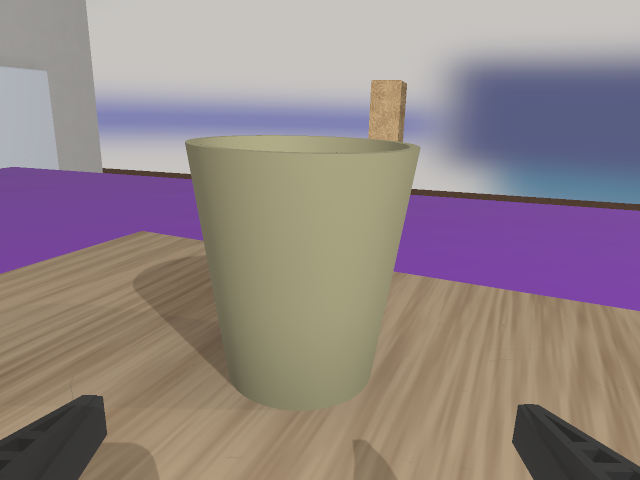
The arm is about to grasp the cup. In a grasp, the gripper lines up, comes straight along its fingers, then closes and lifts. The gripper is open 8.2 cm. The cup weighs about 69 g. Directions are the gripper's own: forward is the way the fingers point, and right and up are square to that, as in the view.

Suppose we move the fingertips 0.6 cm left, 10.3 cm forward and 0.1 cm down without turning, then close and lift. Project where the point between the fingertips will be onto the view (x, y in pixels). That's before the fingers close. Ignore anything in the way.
(300, 261)

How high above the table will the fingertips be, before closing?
4.2 cm

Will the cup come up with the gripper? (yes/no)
yes

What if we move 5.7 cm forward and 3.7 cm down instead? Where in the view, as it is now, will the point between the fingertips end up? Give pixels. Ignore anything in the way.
(311, 405)

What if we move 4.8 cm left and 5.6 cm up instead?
(32, 125)

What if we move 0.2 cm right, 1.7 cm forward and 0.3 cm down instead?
(318, 383)

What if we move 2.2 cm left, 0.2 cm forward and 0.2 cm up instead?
(203, 402)
